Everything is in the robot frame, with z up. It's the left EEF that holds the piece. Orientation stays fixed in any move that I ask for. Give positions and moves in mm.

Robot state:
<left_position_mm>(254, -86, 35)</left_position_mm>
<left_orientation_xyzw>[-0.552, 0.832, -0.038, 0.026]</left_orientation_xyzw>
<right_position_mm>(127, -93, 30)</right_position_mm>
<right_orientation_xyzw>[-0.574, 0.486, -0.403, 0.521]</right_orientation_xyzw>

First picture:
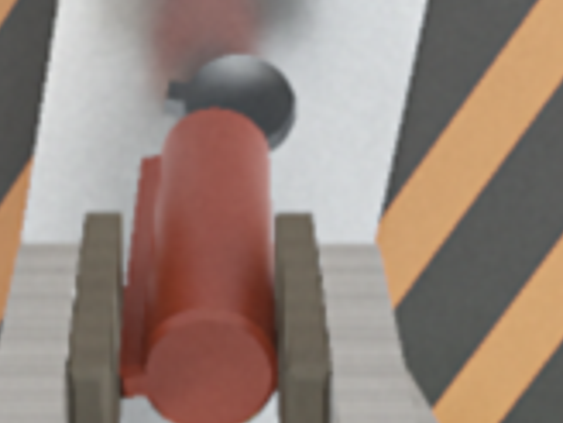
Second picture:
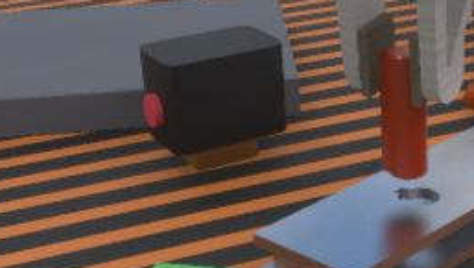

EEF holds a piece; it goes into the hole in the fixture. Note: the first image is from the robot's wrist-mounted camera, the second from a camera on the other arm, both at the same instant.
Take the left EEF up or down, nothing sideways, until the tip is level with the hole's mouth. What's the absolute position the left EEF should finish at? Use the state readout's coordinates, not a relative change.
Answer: (254, -86, 29)
